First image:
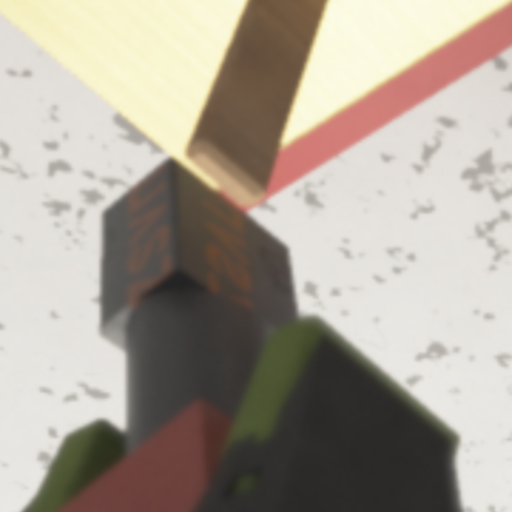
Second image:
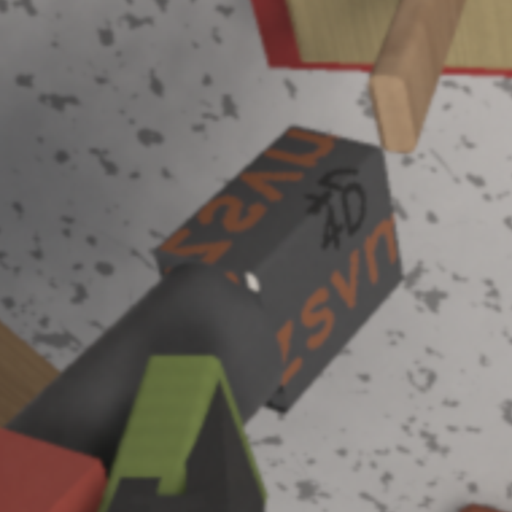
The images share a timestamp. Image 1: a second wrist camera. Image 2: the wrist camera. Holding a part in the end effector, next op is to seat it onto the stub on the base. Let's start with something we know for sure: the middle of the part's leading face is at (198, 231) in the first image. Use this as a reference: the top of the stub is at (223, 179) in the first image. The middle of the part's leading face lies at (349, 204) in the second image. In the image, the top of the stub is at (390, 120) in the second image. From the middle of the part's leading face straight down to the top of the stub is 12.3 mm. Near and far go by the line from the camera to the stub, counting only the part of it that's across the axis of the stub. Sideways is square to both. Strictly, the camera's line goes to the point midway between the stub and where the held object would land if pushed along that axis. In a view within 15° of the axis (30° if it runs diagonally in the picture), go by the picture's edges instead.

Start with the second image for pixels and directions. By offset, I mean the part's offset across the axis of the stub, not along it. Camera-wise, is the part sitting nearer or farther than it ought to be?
farther
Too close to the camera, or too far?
Too far.
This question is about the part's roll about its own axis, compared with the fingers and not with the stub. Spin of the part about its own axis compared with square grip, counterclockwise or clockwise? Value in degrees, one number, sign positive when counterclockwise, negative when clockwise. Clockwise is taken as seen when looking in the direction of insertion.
-1
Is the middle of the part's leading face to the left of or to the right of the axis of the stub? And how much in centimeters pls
Left, 0.09 cm
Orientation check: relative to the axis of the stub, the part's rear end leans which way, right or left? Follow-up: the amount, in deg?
Left, 17°
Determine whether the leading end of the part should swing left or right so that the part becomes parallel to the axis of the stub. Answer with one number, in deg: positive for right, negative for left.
-17
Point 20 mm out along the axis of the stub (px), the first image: (181, 291)
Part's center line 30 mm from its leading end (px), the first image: (210, 396)
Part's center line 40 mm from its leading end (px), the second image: (99, 460)
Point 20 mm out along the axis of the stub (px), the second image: (345, 243)
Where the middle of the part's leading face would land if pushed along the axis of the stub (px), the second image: (376, 131)
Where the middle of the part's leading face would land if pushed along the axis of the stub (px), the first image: (223, 164)
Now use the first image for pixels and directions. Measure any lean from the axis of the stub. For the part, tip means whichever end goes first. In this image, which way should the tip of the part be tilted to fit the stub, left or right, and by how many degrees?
Right, 11 degrees
